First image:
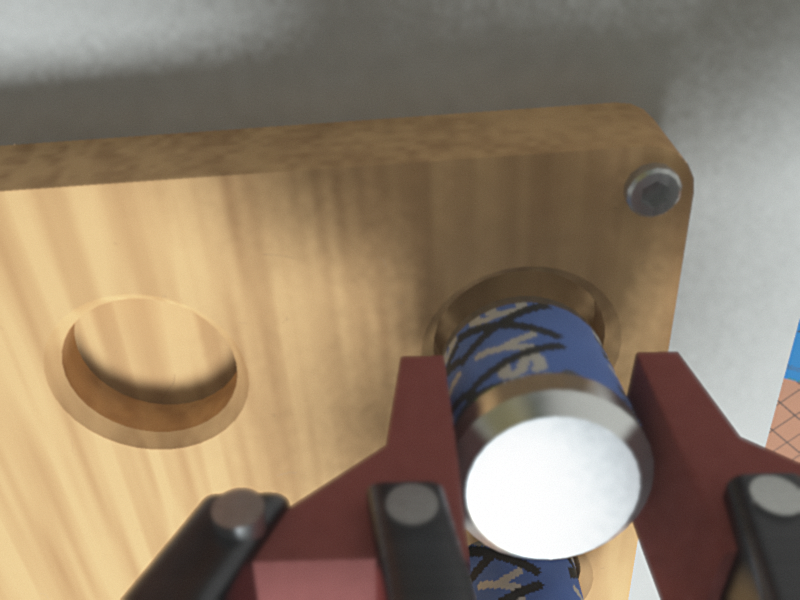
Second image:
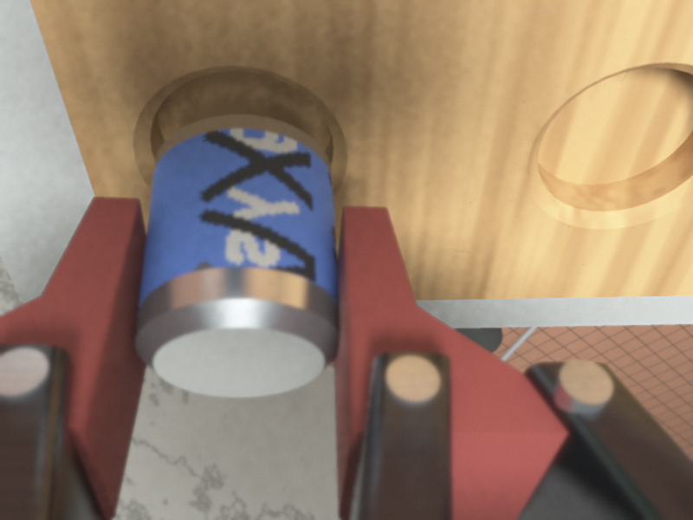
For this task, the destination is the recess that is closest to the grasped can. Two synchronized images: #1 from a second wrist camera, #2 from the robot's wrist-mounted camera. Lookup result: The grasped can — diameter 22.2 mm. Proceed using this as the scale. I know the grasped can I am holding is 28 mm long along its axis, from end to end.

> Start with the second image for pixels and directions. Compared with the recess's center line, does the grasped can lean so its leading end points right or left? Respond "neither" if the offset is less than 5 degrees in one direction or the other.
neither
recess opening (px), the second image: [242, 159]
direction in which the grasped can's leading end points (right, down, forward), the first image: [0.01, -0.40, 0.91]
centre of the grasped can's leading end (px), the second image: [244, 164]
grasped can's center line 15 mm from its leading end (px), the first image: [535, 423]
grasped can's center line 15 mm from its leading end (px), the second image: [242, 262]
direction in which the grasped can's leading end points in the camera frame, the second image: [-0.06, -0.84, 0.53]

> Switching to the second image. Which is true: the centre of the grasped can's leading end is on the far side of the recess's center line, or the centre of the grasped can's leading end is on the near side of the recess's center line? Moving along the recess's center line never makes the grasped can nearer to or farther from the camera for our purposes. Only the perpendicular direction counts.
near side

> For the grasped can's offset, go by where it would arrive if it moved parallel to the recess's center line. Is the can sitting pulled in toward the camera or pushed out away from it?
Pulled in toward the camera, 0.8 mm.
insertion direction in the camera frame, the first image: [-0.04, -0.56, 0.82]
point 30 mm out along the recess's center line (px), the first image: [565, 521]

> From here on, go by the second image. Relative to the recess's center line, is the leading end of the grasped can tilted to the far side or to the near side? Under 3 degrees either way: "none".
near side
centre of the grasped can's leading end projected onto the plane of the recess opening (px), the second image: [245, 154]
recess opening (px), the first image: [521, 351]
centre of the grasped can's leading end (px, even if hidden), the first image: [519, 364]
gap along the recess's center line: 1.9 mm
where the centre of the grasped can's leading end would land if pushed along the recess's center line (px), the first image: [517, 355]

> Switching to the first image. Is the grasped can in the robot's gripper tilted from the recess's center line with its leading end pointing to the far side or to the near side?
far side
